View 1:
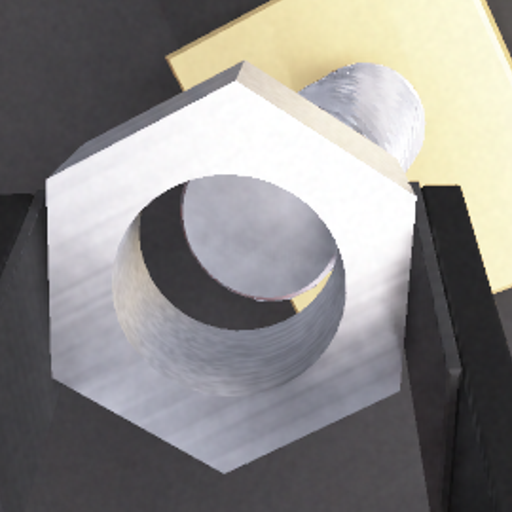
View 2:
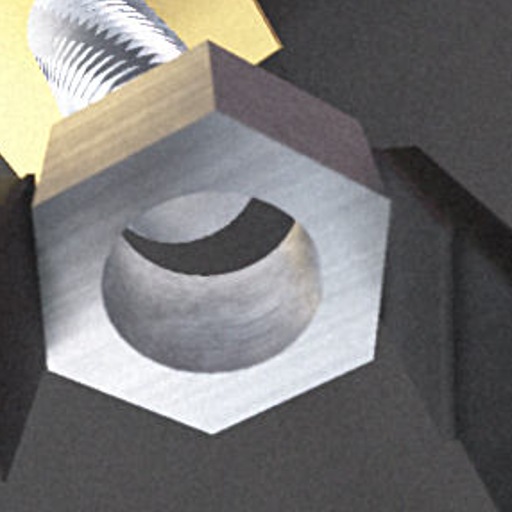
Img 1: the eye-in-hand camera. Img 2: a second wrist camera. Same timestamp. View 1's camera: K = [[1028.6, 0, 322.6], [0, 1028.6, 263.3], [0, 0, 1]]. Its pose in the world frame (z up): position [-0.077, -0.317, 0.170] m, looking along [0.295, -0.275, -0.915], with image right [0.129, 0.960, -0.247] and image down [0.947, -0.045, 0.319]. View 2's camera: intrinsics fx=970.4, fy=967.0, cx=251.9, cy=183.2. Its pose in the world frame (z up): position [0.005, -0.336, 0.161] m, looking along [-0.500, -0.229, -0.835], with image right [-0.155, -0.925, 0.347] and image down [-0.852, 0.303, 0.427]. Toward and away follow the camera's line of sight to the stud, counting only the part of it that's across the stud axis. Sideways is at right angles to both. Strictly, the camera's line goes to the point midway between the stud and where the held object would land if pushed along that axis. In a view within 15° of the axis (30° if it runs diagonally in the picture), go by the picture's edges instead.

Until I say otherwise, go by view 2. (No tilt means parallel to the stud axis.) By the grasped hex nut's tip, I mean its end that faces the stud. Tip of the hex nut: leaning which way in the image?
Right

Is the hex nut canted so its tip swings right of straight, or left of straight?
Right

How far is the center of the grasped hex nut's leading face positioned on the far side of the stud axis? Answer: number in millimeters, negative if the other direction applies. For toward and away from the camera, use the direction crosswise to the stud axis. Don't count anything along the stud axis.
+0.2
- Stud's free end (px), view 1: (259, 221)
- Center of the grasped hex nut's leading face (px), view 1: (239, 237)
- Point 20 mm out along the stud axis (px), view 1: (194, 281)
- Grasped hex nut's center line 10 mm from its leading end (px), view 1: (234, 265)
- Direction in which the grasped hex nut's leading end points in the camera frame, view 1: [-0.03, -0.30, 0.95]
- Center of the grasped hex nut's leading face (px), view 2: (206, 197)
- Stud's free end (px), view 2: (188, 172)
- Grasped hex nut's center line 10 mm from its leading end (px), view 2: (210, 247)
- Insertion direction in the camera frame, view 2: [-0.35, -0.43, 0.84]
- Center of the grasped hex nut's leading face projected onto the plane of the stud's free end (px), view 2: (189, 172)
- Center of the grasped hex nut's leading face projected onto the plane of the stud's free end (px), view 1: (258, 220)
